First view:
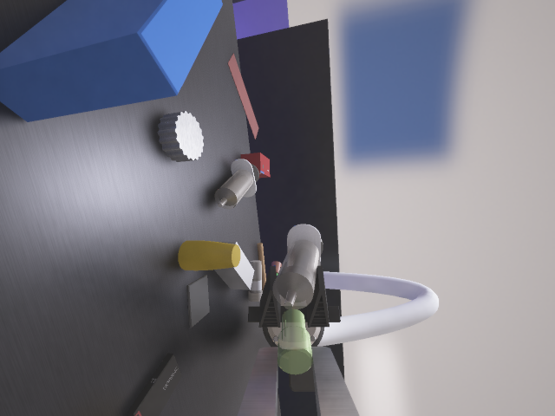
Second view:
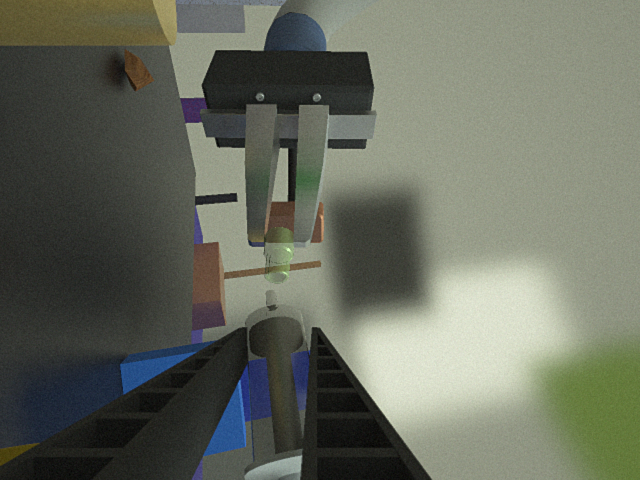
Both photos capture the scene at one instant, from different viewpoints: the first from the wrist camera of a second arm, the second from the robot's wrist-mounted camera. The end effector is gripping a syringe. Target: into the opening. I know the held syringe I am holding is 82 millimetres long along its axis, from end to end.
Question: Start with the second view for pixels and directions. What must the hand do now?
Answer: Swing the syringe's tail end 10 deg left and 6 deg farther from the camera, pivoting on its tip. Shift the syringe 1.9 mm right and 1.4 mm closer to the camera. Then guide it straight in.
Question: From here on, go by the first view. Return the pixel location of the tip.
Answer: (288, 305)
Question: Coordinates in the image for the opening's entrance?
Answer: (293, 317)
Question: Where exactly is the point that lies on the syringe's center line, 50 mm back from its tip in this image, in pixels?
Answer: (301, 262)
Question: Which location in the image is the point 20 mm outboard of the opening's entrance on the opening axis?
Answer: (291, 291)
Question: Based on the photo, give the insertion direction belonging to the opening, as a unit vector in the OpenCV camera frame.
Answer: [-0.03, 0.31, -0.95]
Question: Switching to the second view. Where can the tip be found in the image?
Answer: (270, 292)
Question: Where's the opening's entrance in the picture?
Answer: (276, 277)
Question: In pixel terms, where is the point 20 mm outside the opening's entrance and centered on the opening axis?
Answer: (272, 319)
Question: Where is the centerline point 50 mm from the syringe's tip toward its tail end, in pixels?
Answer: (285, 416)
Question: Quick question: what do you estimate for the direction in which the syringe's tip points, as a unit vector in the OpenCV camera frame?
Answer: [-0.19, -0.71, 0.68]
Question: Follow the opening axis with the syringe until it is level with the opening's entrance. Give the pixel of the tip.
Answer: (272, 278)
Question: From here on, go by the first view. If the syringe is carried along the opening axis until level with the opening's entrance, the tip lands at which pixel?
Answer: (288, 315)
